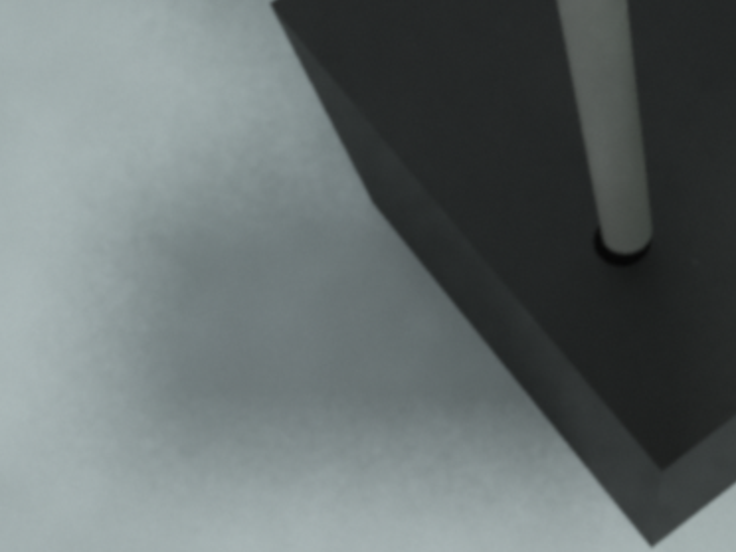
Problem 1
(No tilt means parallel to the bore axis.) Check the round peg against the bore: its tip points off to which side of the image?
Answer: Right
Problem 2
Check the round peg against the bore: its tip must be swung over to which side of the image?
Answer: Left
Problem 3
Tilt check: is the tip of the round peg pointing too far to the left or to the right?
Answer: right
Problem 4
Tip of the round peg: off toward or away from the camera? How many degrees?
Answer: Toward, 8°
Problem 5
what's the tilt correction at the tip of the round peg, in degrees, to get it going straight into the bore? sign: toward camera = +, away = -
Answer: -8°
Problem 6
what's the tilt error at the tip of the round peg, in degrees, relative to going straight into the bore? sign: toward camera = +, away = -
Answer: +8°
